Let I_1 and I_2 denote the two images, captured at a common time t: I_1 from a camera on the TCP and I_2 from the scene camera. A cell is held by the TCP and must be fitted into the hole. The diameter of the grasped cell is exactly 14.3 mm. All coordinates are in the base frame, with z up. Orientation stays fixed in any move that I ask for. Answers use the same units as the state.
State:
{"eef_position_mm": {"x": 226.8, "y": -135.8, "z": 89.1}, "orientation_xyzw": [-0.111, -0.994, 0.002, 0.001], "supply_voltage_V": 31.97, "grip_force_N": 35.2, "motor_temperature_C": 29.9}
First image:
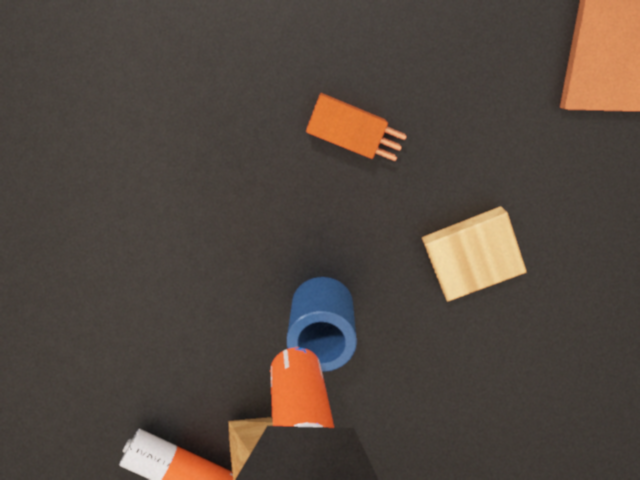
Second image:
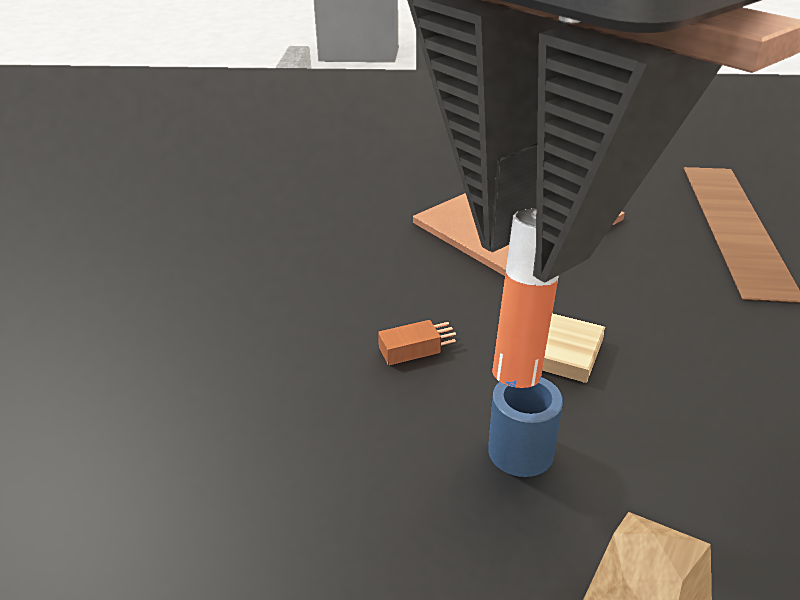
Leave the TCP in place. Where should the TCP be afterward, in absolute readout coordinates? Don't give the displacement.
{"x": 226.8, "y": -135.8, "z": 89.1}
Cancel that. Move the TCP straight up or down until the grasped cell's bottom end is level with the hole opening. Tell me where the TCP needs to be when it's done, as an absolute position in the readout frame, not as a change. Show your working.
Now at {"x": 226.8, "y": -135.8, "z": 89.1}
Move by {"x": 0.0, "y": 0.0, "z": -13.7}
x: 226.8 + 0.0 = 226.8
y: -135.8 + 0.0 = -135.8
z: 89.1 - 13.7 = 75.4
Answer: {"x": 226.8, "y": -135.8, "z": 75.4}
